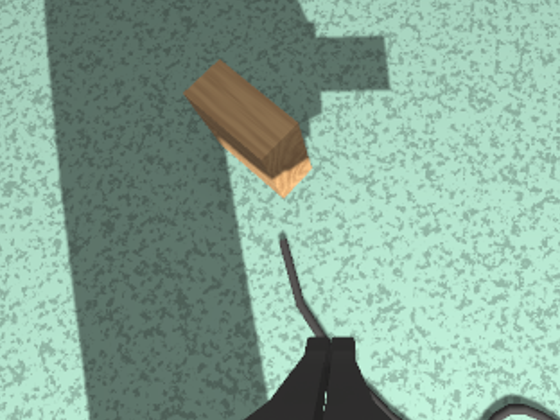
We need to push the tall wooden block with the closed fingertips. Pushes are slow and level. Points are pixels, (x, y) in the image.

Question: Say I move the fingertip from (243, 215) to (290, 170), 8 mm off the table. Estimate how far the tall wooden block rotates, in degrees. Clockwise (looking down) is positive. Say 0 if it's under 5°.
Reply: -32
